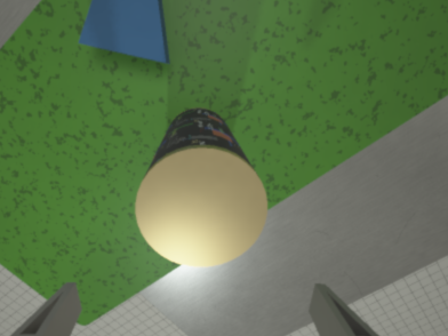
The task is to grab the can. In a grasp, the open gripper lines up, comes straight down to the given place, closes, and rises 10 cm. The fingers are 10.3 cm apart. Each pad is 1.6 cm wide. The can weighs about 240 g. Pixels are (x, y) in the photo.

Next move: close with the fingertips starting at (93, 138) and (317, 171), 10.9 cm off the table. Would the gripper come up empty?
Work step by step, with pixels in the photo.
Way in: clear.
The fingers overlap it by 2.5 cm from their tips.
Width at the pads: 4.9 cm
Once gripped, the pads press on it about 20° from head-on.
Weight: about 240 g
Center of mass: (199, 165), 1.8 cm horizontally from the middle of where it's gripped
The pads can hold that.
Answer: No.
